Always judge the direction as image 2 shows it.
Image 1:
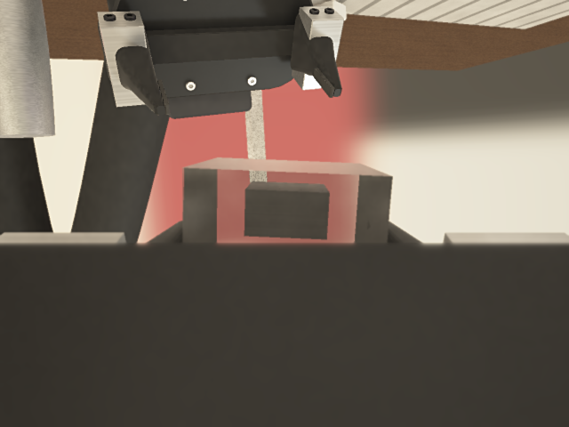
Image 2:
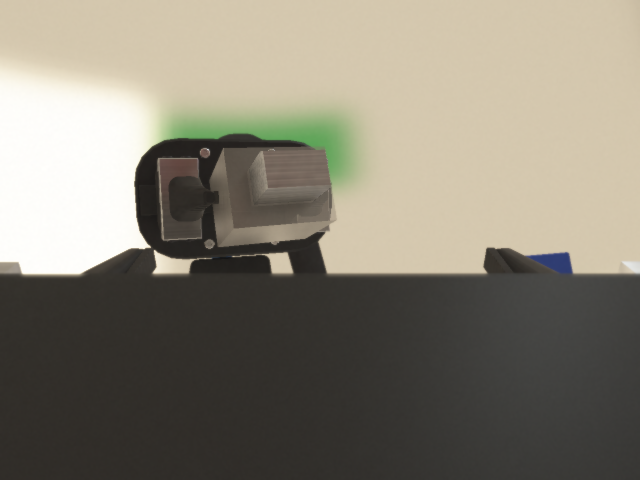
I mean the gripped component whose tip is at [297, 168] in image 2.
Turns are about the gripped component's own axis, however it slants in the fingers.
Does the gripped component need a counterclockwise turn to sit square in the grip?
no
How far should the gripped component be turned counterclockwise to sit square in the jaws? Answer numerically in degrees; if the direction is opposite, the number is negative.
-2
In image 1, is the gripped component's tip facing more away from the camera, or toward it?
away
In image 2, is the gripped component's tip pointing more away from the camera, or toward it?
toward
